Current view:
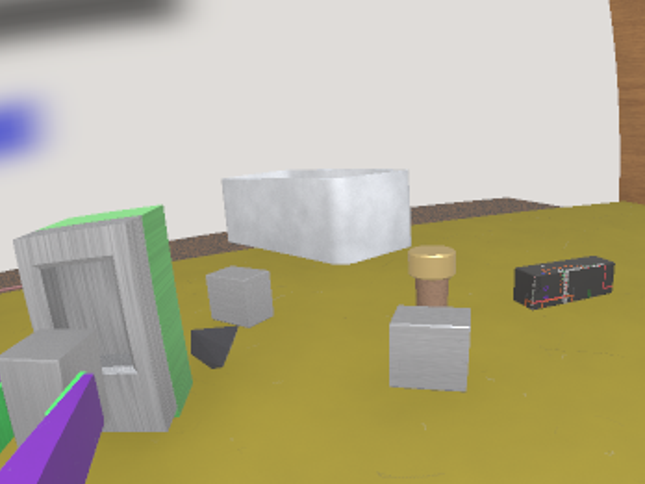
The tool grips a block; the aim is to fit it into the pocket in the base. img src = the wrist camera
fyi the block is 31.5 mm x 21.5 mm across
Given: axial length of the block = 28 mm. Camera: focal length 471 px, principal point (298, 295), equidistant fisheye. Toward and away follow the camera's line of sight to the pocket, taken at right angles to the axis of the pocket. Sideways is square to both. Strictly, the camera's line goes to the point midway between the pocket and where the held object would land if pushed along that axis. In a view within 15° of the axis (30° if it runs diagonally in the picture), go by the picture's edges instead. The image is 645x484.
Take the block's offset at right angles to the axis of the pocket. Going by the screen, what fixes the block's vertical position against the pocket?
Bring it higher
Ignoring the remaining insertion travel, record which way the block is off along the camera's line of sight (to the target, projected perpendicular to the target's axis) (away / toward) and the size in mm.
Away, 11.0 mm
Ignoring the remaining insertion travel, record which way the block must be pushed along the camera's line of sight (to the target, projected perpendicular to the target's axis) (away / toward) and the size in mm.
Toward, 11.0 mm
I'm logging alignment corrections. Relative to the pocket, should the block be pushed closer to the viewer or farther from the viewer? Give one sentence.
It should be pushed closer to the viewer.
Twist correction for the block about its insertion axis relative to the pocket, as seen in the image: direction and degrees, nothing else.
counterclockwise 4°
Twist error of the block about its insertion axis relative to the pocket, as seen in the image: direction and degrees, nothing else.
clockwise 4°
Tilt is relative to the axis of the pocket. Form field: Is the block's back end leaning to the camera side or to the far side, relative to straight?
The back end leans 3° to the camera side.
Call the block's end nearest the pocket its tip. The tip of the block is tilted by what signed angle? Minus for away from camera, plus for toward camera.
-3°
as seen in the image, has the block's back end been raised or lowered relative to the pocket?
it's been raised.
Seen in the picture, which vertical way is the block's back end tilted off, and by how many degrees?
Up, 3°
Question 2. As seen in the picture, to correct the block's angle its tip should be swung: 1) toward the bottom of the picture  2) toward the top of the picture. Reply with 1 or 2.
2
